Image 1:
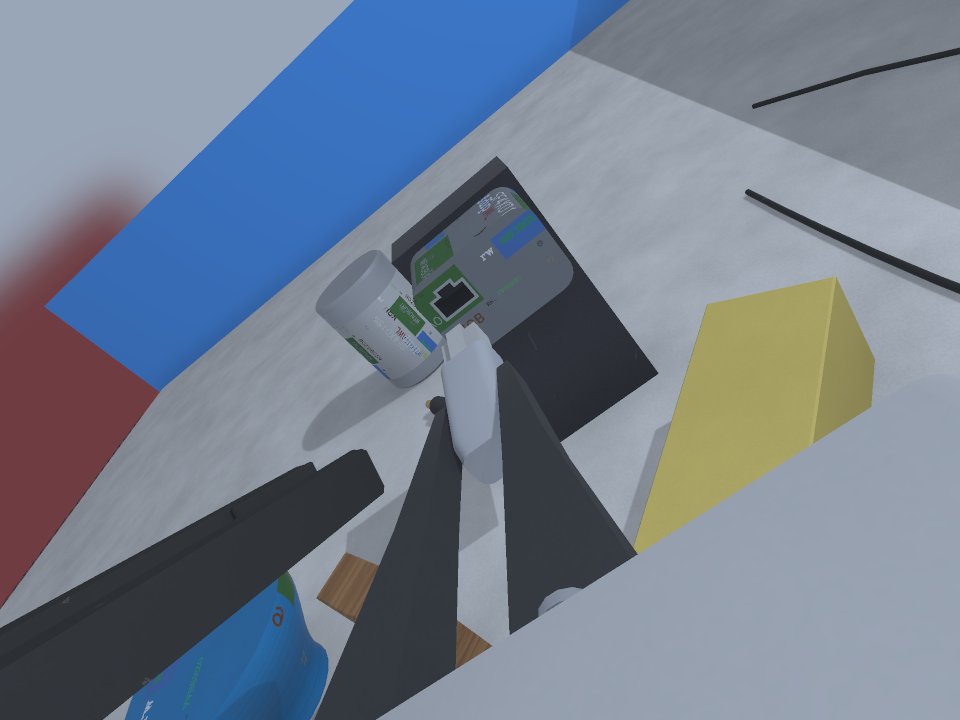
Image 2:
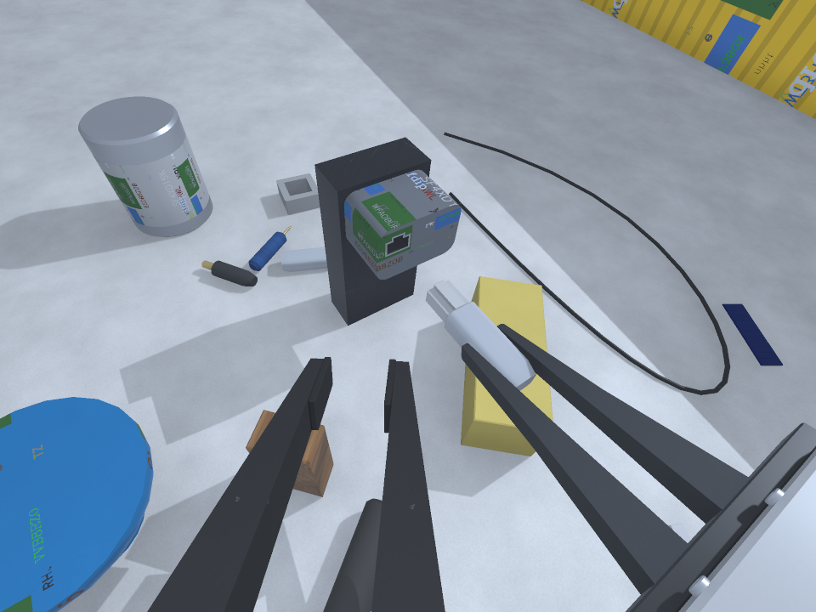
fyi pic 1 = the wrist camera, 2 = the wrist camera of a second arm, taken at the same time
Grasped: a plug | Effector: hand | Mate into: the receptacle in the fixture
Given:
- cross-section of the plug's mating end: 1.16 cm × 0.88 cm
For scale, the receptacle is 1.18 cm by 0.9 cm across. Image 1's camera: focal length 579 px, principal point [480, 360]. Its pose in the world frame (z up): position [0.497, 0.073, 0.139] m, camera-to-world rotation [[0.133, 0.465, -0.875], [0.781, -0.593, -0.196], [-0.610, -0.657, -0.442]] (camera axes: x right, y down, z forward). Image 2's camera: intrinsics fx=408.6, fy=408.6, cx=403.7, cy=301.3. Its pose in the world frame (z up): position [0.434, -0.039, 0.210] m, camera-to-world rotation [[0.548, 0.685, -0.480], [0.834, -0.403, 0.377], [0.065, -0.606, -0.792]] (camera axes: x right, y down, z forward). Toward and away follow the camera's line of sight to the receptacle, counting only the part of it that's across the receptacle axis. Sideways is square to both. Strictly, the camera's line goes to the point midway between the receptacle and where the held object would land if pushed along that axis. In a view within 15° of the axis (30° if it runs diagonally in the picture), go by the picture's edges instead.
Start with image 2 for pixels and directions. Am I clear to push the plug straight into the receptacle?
Yes. It's lined up and straight, so push it straight in.
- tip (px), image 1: [464, 341]
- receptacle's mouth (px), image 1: [454, 299]
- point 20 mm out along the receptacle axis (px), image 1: [460, 325]
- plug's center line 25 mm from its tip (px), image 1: [477, 386]
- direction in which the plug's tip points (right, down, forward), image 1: [-0.14, -0.46, 0.88]
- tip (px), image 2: [436, 290]
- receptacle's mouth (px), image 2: [397, 245]
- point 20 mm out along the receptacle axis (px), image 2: [422, 273]
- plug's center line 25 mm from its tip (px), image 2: [473, 331]
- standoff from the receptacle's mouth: 31.3 mm
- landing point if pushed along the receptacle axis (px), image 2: [397, 245]
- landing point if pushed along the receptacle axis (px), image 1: [454, 299]
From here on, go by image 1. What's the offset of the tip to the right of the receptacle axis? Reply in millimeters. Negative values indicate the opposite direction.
0.0
